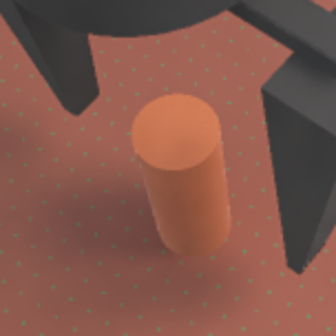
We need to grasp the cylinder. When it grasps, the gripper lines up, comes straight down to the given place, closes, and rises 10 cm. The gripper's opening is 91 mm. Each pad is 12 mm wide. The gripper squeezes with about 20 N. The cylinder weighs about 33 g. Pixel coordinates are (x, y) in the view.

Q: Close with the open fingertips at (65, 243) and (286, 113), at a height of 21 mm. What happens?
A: It's held firmly, and lifts cleanly.
